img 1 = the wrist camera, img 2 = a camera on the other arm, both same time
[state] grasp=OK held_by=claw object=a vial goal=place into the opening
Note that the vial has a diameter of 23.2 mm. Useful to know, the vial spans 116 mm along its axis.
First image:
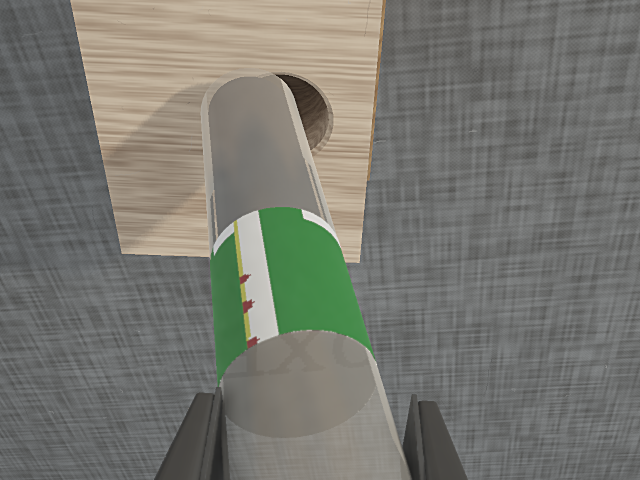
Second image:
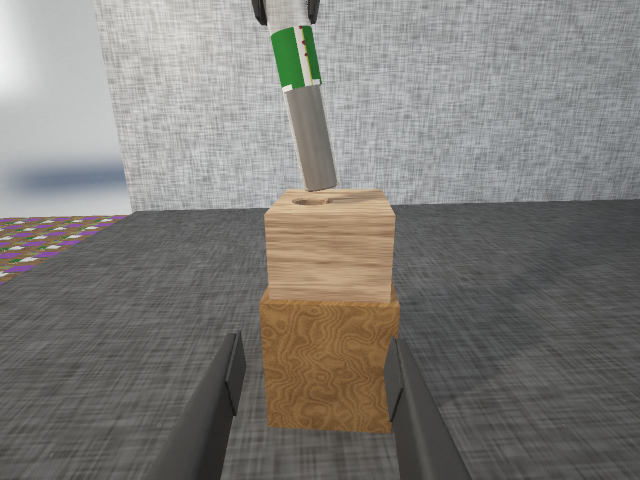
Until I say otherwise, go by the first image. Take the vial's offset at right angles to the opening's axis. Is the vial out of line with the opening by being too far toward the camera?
Yes
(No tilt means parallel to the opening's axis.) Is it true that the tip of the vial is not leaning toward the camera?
Yes
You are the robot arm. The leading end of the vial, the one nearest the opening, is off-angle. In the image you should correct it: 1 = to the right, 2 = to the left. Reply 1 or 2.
1
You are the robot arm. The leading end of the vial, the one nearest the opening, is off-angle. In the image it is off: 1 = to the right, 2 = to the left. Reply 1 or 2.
2
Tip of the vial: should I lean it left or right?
Right.
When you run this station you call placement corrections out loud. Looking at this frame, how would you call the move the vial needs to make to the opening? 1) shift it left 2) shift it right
2
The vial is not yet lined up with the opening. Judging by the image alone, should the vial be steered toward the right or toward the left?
Toward the right
